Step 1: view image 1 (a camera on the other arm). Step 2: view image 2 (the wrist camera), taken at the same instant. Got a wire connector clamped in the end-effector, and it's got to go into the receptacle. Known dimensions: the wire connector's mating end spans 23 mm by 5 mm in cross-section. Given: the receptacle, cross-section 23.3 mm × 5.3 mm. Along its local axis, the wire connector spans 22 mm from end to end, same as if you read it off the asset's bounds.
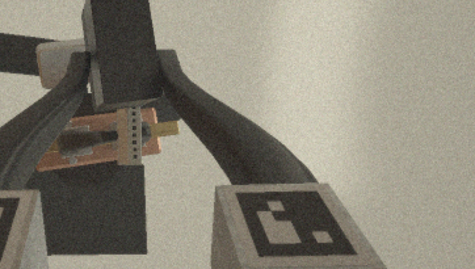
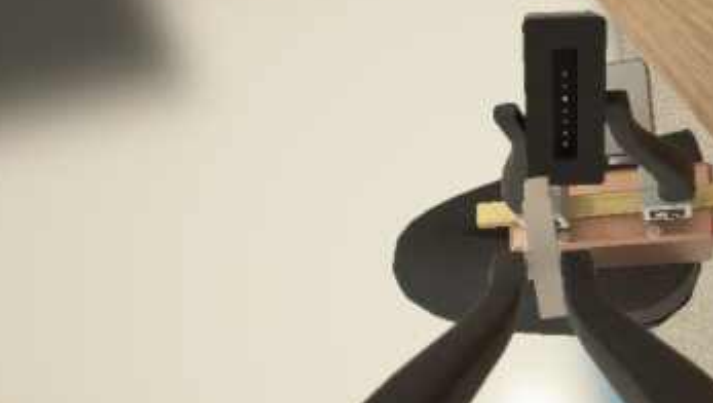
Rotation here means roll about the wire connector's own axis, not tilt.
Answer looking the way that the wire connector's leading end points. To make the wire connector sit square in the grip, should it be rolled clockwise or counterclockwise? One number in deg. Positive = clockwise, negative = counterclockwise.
7
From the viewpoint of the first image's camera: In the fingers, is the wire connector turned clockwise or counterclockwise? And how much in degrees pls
Clockwise, 7 deg
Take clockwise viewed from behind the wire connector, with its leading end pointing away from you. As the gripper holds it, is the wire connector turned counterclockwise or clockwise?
Counterclockwise
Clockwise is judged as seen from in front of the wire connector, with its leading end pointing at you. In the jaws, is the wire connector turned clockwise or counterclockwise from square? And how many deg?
Clockwise, 7 deg
